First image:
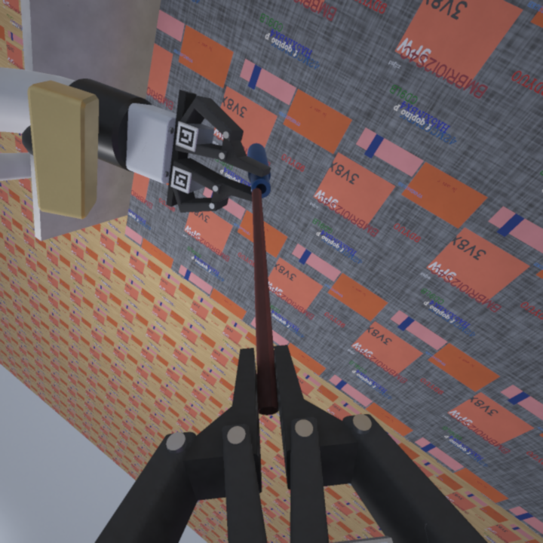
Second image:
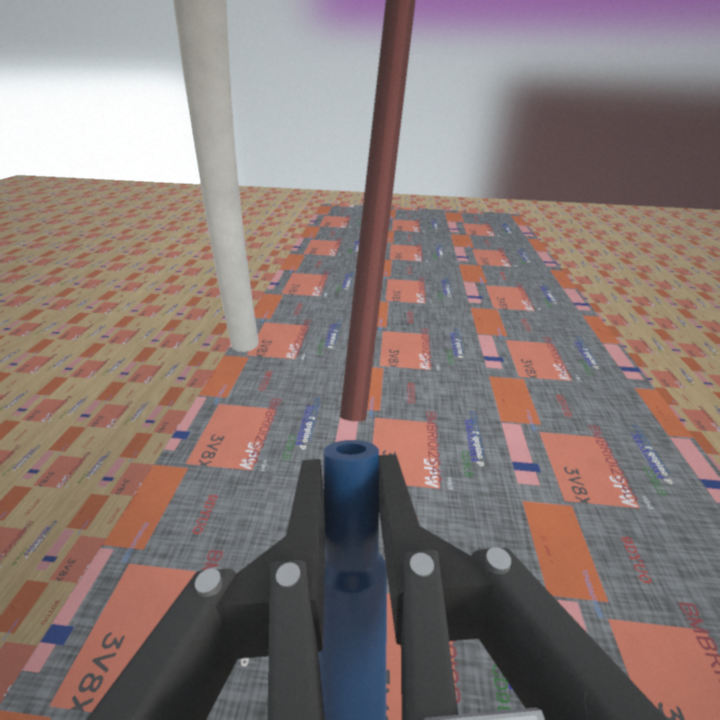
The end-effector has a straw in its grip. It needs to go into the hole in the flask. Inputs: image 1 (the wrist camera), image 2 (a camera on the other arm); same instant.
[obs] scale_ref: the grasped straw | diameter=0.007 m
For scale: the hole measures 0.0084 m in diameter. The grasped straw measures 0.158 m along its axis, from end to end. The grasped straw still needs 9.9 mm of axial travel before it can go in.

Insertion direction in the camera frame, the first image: [-0.07, -0.57, 0.82]
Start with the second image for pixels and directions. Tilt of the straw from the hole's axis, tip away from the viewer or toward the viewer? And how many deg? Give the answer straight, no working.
Toward, 1.7°
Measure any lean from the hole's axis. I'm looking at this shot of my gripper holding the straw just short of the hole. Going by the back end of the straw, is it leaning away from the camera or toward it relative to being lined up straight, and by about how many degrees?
Away from the camera, 1.7°
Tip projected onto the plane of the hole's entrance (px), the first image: [256, 188]
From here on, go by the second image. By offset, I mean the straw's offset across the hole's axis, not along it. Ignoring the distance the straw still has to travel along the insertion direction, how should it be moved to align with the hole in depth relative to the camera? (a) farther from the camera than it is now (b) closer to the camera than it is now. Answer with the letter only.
a
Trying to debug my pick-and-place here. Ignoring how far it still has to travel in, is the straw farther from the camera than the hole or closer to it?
Closer
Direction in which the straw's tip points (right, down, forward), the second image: [-0.11, 0.99, 0.10]
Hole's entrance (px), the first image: [261, 189]
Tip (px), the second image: [352, 417]
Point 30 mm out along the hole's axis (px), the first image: [262, 203]
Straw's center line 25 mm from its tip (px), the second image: [363, 322]
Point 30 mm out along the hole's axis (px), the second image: [350, 339]
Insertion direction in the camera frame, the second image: [0.00, 0.99, 0.14]
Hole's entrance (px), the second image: [351, 448]
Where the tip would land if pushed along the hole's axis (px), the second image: [353, 453]
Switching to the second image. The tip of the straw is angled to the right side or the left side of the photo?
It is angled to the left side.
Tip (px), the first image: [256, 192]
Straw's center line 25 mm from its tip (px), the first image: [257, 209]
